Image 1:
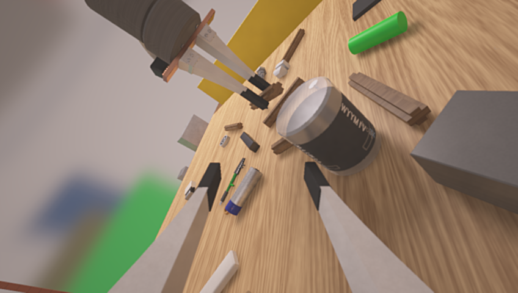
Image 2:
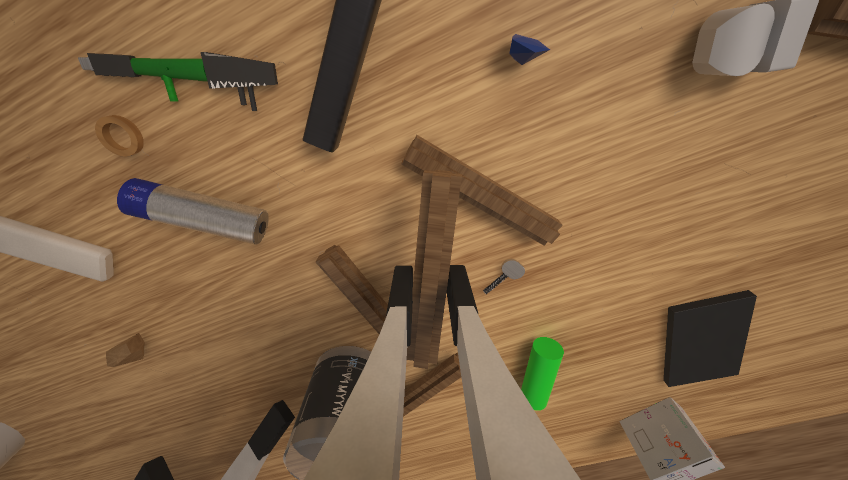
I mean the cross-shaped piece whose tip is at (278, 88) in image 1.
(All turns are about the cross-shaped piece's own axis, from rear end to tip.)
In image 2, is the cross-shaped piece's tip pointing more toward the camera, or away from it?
Away
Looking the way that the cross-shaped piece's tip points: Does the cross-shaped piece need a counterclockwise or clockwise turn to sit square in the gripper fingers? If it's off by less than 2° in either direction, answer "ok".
Counterclockwise
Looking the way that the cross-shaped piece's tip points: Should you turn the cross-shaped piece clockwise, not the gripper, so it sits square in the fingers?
No
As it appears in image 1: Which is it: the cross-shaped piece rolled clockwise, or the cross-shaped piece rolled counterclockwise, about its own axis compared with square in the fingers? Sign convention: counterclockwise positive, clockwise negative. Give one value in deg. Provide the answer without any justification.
7
